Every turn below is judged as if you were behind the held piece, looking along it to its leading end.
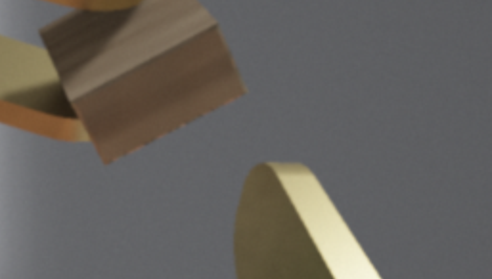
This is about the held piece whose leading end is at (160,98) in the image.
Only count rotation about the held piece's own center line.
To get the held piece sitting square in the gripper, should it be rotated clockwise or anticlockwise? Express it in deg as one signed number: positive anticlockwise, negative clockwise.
32
